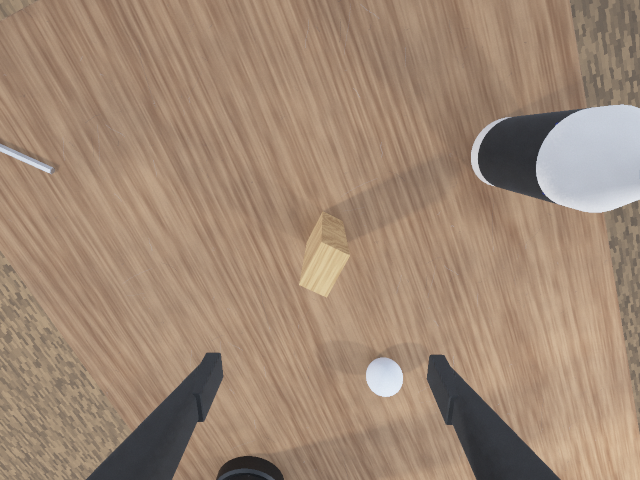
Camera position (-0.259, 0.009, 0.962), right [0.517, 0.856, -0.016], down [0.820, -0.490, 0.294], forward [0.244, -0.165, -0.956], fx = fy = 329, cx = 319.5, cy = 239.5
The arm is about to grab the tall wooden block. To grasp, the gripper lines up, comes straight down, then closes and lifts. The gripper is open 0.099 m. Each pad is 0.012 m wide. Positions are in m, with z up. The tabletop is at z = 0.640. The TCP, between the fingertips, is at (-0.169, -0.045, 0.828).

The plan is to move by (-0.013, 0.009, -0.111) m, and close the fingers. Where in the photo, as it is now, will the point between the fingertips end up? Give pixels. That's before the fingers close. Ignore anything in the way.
(326, 256)

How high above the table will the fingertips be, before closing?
0.078 m

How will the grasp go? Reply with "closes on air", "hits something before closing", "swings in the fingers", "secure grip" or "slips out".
secure grip
